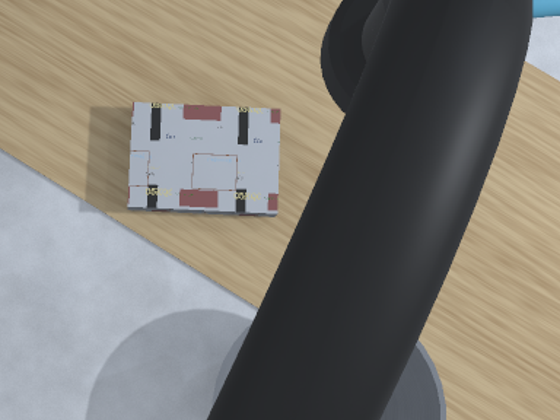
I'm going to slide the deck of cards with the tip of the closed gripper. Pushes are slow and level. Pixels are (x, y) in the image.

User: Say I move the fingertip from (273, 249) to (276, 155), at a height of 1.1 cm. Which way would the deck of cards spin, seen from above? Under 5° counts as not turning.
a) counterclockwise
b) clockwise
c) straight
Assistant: a

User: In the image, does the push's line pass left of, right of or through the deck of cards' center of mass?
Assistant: Right of it
